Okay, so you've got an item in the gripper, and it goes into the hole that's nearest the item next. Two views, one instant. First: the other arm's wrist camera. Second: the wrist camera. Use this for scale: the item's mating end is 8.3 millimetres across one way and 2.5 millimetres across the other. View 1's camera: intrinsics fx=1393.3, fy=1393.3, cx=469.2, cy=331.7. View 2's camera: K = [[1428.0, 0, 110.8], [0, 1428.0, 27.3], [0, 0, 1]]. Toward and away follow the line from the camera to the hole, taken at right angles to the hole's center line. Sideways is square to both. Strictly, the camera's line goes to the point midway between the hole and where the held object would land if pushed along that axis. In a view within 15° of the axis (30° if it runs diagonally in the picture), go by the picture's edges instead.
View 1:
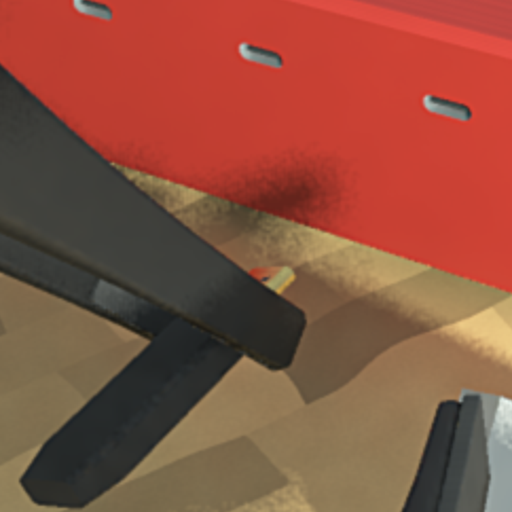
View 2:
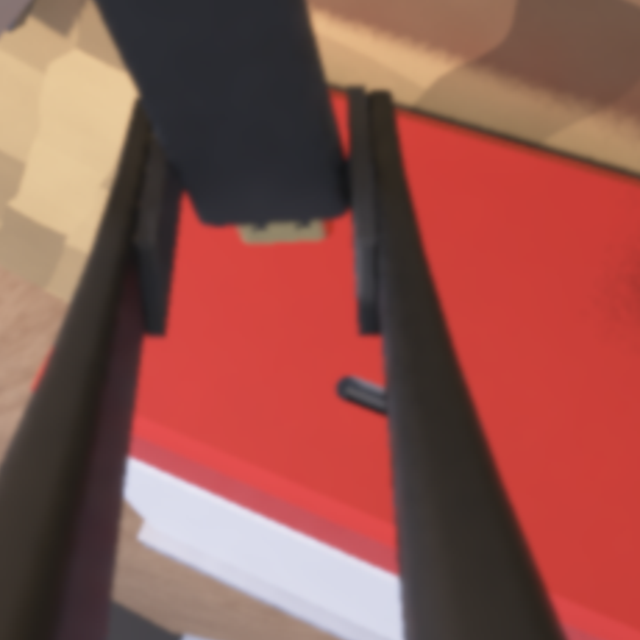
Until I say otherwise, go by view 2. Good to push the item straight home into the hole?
No. Turn the item 24° clockwise, as seen from its rear end. Shift the item 2 mm right and 2 mm away from the camera. Then push it straight in.
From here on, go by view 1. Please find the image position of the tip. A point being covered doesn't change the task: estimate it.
(273, 273)
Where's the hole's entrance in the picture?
(447, 108)
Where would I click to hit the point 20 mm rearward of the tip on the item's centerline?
(187, 358)
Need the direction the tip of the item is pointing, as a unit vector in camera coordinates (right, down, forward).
[0.47, -0.59, 0.66]
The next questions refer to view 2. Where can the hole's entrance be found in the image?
(372, 397)
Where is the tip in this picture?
(286, 229)
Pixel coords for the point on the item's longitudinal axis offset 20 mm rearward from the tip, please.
(246, 120)
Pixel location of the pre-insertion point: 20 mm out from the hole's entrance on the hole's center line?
(350, 335)
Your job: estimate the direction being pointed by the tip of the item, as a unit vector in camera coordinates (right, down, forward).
[0.25, 0.52, 0.81]
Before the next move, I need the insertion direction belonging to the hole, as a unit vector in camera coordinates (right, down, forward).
[0.26, 0.53, 0.80]
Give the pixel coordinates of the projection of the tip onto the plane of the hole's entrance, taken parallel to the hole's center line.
(360, 421)
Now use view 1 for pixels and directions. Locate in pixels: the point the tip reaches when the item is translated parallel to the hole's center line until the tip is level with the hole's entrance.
(448, 92)
